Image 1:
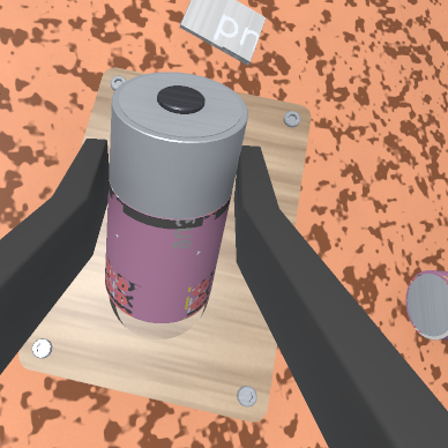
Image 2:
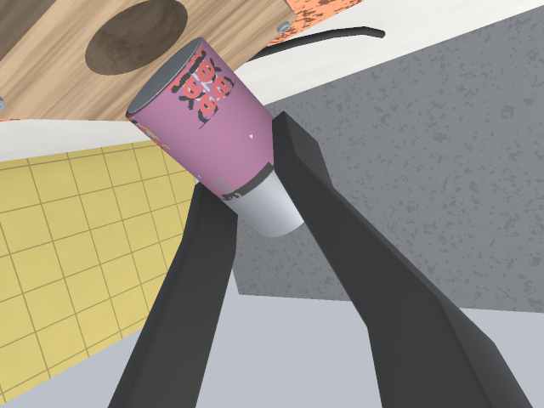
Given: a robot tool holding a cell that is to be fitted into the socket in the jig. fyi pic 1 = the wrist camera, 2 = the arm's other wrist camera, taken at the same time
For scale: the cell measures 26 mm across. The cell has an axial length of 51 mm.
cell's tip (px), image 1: (158, 280)
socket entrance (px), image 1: (159, 286)
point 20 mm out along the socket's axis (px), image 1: (158, 274)
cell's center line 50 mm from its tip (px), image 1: (180, 102)
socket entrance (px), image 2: (139, 40)
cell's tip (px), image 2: (162, 75)
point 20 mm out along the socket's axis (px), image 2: (184, 111)
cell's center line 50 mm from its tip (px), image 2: (289, 201)
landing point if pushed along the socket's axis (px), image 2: (139, 39)
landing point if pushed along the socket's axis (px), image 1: (159, 286)

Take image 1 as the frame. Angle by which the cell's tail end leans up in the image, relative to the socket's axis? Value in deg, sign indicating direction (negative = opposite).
+33

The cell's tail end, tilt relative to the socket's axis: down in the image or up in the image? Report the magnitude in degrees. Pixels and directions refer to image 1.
up, 33 deg

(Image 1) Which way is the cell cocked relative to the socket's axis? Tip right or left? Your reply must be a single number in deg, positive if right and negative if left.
-5

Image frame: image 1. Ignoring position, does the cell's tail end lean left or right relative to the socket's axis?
right

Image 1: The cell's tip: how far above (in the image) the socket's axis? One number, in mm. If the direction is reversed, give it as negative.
0.0

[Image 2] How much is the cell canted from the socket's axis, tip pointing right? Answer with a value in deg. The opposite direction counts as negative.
-14

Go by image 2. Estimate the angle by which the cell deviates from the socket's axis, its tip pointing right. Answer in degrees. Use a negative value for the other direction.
-14
